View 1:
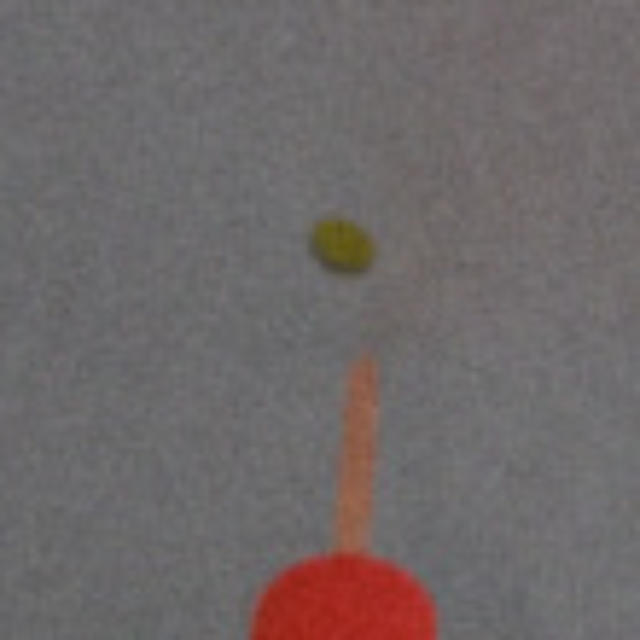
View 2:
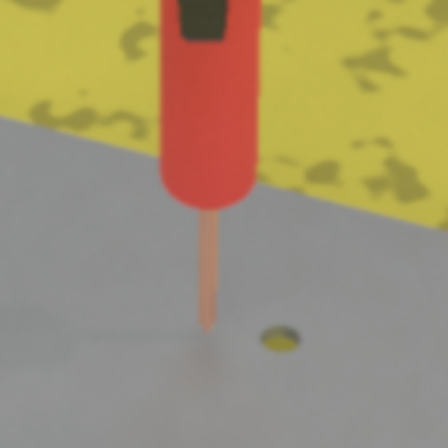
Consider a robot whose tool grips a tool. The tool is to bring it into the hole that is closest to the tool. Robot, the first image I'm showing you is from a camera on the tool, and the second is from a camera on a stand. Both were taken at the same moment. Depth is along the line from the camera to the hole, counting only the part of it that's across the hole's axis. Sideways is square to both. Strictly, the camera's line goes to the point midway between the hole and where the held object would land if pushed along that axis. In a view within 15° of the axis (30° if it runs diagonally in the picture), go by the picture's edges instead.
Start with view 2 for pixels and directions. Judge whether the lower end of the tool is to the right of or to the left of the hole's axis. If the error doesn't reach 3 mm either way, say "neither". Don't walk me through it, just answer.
Left

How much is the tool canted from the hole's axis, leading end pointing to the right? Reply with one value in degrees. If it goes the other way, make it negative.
1

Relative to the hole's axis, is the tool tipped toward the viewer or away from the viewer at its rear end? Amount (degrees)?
Toward, 15 degrees

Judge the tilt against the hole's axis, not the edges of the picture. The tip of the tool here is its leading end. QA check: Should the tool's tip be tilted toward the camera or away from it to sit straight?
The tip should be tilted 15° toward the camera.

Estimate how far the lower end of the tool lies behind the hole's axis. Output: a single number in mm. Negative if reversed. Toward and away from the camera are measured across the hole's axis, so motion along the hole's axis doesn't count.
0.2

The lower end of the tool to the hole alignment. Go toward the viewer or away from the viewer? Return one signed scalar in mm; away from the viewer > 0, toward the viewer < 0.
-0.2
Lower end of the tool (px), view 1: (365,354)
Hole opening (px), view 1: (341,248)
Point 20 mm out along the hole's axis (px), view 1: (232,418)
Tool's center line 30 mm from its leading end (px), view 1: (345,621)
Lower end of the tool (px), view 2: (207,333)
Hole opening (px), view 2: (280,339)
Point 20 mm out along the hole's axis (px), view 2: (286,196)
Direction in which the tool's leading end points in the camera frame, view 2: [0.04, 0.67, 0.74]
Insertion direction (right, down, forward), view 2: [0.01, 0.84, 0.54]
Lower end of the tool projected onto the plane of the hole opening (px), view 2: (207,334)
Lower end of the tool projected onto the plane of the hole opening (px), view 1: (366,352)
